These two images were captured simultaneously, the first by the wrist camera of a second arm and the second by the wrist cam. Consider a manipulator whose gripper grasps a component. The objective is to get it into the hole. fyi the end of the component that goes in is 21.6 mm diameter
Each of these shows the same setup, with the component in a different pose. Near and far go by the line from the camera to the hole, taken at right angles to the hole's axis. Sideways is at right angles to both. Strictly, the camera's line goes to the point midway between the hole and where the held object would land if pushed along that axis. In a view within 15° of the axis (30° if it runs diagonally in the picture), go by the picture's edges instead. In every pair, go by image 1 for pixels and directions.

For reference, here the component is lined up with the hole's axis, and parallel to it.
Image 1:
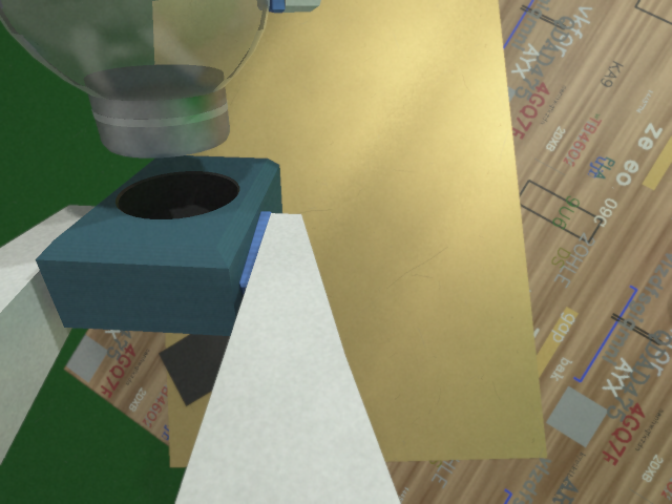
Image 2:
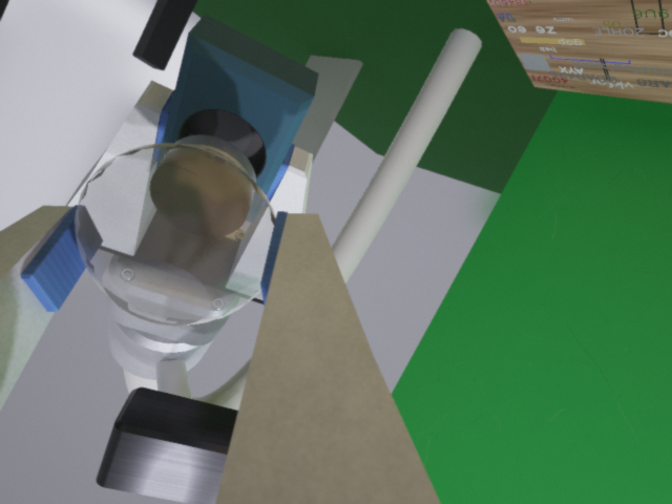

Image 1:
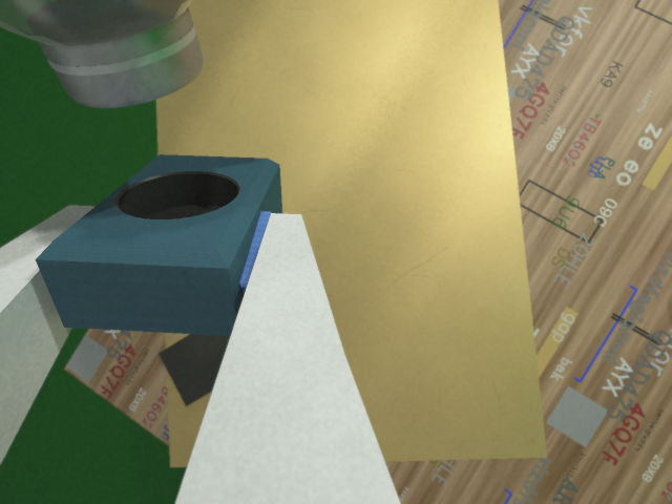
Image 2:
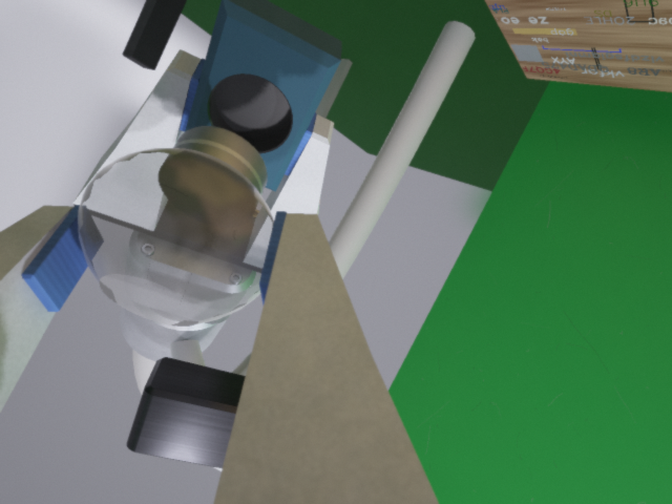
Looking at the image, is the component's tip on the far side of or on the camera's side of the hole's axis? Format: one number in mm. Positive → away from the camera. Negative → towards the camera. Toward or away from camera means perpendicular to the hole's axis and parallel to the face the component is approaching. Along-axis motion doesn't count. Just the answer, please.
-0.9
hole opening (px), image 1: [179, 192]

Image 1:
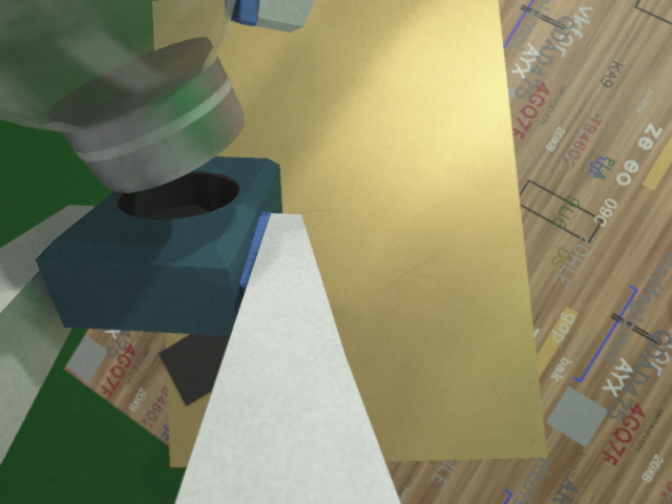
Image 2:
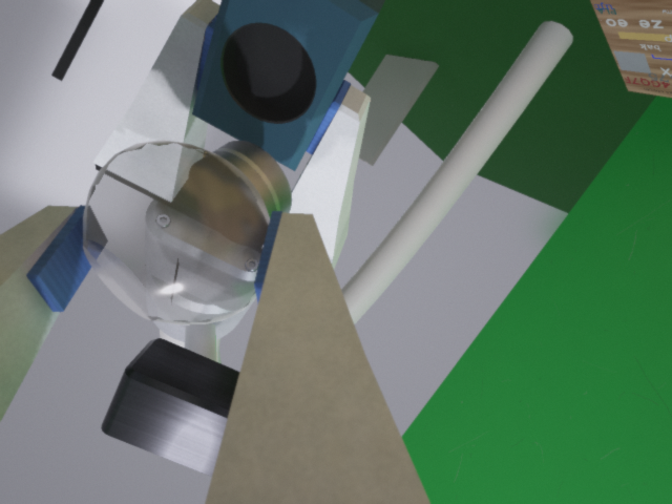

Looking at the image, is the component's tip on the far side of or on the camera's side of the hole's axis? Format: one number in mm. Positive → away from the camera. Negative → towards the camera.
-18.8
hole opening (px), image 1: [179, 192]
